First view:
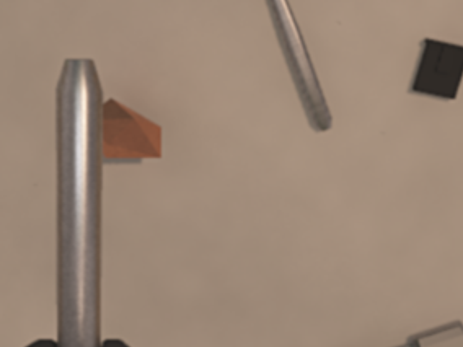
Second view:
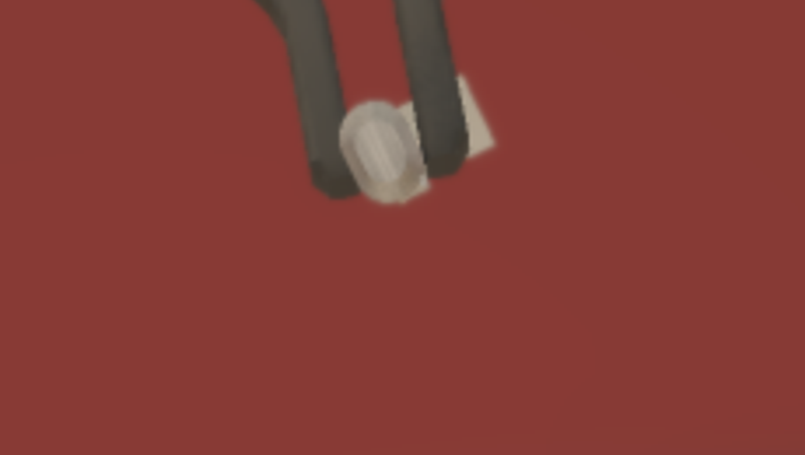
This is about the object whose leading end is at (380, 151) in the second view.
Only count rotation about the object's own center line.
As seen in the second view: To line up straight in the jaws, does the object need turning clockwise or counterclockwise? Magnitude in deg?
16° clockwise
